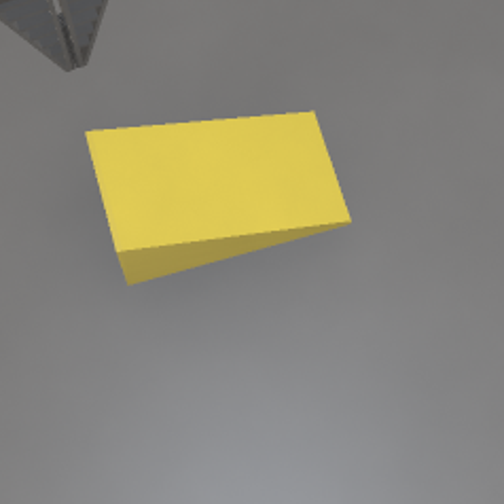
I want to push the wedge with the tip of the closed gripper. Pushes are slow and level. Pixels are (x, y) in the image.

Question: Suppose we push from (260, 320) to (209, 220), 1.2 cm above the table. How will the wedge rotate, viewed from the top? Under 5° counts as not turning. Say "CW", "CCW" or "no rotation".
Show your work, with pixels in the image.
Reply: In the image, it goes mostly up.
The center of mass is at (190, 193).
The push's line passes through the center of mass.
Pushing up, through the center of mass, slides it with almost no turn.
Answer: no rotation
